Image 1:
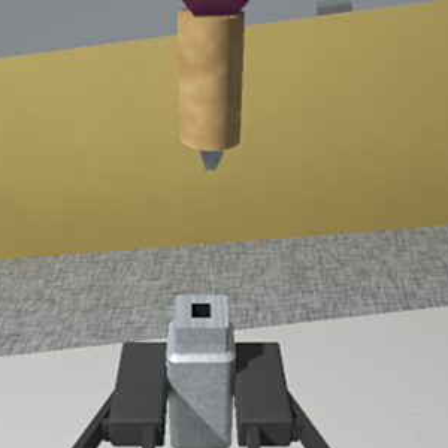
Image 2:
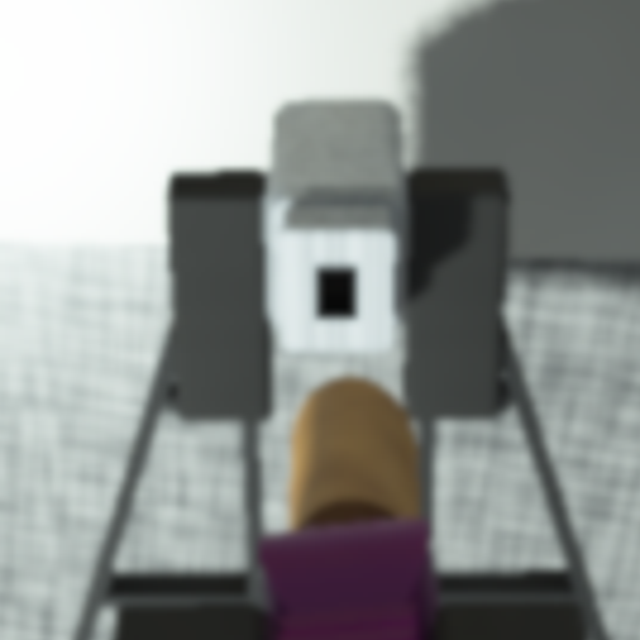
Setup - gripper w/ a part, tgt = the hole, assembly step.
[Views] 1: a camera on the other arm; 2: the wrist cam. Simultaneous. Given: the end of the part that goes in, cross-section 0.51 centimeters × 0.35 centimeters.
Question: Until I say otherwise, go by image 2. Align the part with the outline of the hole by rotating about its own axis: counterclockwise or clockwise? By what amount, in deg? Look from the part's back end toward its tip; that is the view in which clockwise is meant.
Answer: clockwise, 7°

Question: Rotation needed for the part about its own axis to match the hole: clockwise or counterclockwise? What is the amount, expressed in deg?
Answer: clockwise, 7°

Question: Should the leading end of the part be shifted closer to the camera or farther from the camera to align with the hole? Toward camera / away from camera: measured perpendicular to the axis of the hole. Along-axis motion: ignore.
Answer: farther

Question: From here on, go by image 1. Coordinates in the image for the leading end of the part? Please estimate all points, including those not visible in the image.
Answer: [209, 167]

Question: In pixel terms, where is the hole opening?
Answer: [201, 310]

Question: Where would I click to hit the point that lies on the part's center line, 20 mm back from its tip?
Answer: [211, 29]

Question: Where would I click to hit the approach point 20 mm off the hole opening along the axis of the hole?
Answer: [201, 209]

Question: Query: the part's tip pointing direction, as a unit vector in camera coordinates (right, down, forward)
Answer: [0.00, 0.80, 0.60]

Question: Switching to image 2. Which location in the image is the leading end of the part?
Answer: [354, 420]

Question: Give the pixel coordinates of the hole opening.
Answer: [336, 292]

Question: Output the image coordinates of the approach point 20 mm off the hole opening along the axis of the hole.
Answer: [336, 397]

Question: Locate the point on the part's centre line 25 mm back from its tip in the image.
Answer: [356, 602]

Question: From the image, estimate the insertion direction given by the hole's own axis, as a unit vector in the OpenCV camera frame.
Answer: [0.01, -0.58, 0.81]

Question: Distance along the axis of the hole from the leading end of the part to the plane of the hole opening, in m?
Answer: 0.0265 m

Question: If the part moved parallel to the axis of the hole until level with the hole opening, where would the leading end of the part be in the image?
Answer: [352, 277]

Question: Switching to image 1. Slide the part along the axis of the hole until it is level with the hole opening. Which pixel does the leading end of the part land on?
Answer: [208, 306]

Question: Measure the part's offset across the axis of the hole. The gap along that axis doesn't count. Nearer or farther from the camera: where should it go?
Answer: nearer
